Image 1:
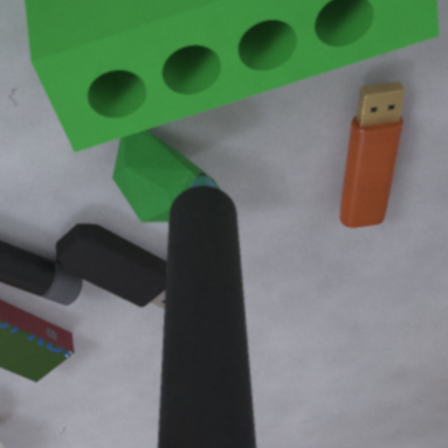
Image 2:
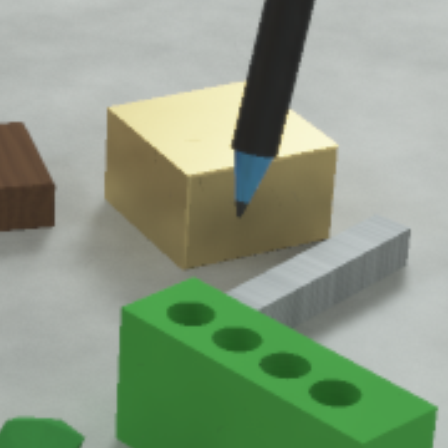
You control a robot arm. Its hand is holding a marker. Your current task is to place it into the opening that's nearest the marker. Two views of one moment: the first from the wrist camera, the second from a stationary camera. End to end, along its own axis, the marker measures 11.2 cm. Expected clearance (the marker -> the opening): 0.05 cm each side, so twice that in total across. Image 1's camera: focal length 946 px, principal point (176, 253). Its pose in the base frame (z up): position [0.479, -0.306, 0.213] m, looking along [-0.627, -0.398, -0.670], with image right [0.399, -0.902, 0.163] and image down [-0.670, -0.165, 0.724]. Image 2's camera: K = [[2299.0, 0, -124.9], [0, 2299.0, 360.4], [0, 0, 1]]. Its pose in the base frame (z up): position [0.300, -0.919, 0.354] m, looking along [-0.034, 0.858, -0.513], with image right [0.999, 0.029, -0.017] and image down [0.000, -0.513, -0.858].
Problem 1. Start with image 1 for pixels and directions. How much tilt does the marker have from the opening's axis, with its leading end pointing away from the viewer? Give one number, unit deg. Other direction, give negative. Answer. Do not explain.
19.0
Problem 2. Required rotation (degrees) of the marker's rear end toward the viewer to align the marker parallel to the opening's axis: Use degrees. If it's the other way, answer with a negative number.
-19.0
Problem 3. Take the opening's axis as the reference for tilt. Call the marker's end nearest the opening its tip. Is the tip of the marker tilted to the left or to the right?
The tip is tilted to the right.
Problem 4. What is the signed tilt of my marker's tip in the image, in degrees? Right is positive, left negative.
5.8°
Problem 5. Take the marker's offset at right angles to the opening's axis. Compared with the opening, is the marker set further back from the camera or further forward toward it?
Further forward
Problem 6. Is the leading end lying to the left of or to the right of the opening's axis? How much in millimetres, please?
left, 3.8 mm
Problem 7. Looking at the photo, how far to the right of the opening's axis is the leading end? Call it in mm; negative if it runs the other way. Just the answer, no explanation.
-3.8
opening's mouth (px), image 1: (191, 70)
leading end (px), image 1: (202, 175)
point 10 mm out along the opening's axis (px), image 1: (199, 97)
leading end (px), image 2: (238, 216)
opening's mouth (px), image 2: (237, 339)
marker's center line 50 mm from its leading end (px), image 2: (283, 27)
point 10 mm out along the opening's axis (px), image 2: (239, 306)
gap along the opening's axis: 34.8 mm
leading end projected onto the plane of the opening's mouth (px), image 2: (230, 332)
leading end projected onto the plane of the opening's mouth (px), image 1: (174, 71)
